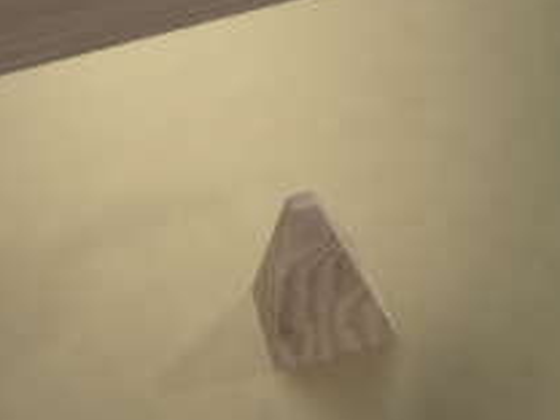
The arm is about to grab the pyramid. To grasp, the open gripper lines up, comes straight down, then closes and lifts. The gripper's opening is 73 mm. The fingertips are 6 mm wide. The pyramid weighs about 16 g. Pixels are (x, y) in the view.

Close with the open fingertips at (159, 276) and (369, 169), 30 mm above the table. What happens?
The fingers miss it, and close on air.
